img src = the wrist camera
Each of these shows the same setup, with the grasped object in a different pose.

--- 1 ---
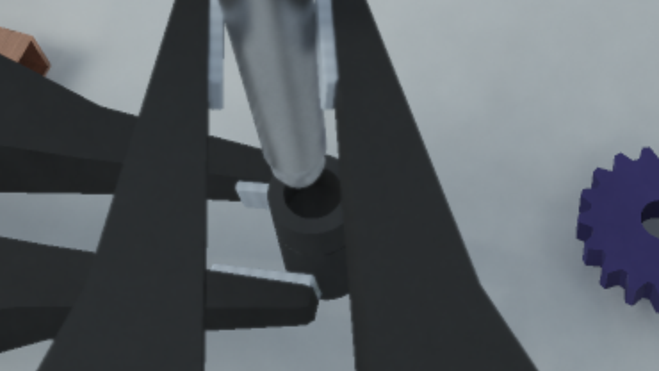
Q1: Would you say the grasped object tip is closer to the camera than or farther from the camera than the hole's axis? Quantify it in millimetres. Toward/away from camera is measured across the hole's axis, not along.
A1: 0 mm
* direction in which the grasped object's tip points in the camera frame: [0.16, 0.73, 0.66]

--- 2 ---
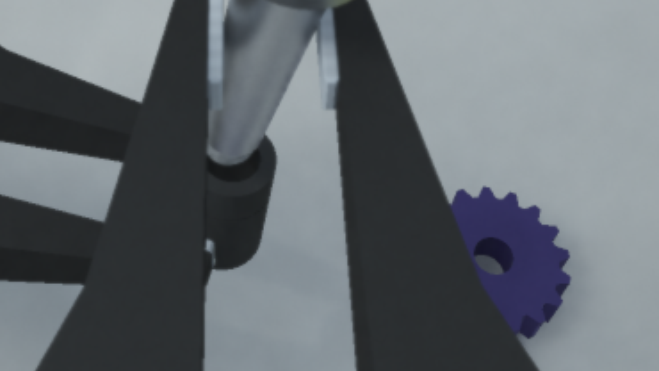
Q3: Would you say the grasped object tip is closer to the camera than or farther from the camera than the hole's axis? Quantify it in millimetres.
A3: 1 mm closer
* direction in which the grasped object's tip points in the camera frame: [-0.18, 0.62, 0.77]

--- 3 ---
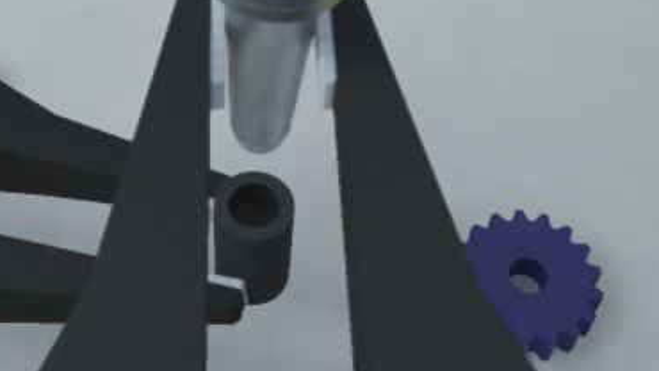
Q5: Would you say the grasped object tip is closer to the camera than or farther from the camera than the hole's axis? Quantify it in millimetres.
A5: 5 mm closer
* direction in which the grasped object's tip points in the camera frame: [-0.02, 0.56, 0.83]

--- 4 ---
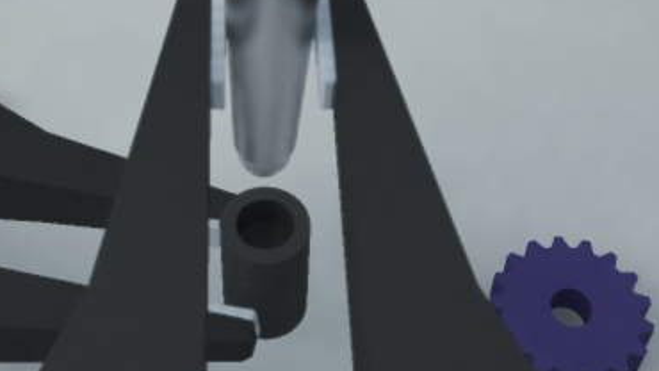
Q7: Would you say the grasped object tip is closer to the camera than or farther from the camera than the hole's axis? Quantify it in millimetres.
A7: 5 mm farther
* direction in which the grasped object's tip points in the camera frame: [0.00, 0.68, 0.73]

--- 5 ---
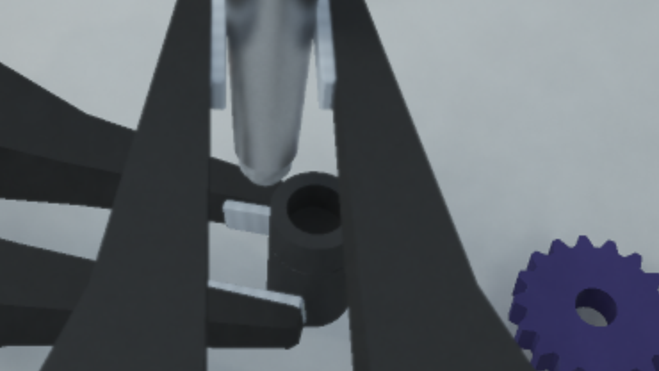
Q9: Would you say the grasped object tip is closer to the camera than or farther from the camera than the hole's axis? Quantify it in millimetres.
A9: 2 mm farther
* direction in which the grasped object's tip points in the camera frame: [0.00, 0.72, 0.69]

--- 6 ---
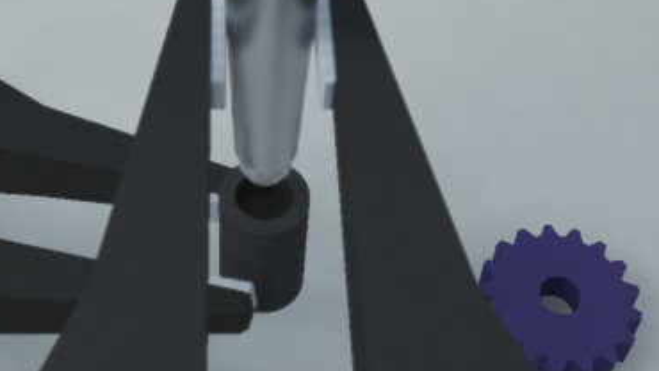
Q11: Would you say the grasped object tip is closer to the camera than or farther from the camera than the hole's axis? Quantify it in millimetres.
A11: 0 mm
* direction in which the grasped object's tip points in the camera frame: [0.00, 0.72, 0.69]
